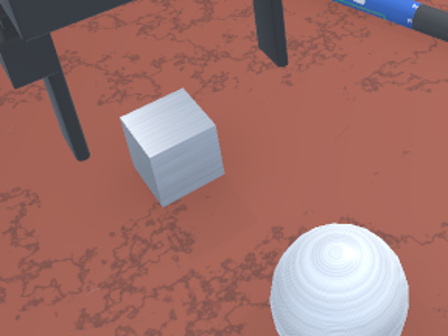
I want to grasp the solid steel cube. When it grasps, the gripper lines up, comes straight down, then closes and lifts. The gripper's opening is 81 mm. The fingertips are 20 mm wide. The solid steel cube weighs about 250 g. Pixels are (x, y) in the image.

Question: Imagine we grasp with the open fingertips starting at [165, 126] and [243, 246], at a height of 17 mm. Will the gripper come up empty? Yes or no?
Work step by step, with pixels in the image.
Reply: Way in: a finger hits the solid steel cube at [157, 103].
Answer: Yes
